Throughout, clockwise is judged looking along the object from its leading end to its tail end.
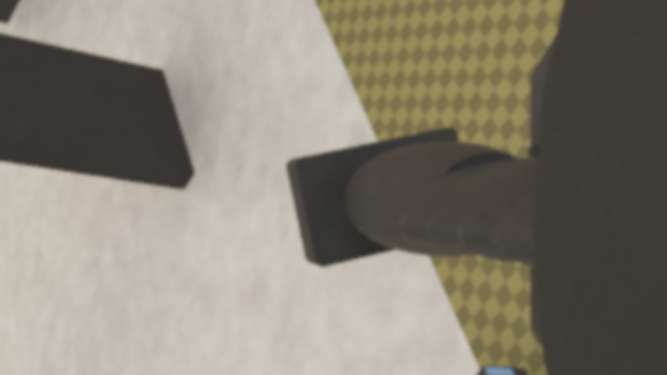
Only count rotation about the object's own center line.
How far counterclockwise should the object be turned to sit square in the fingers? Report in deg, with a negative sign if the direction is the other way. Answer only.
+12
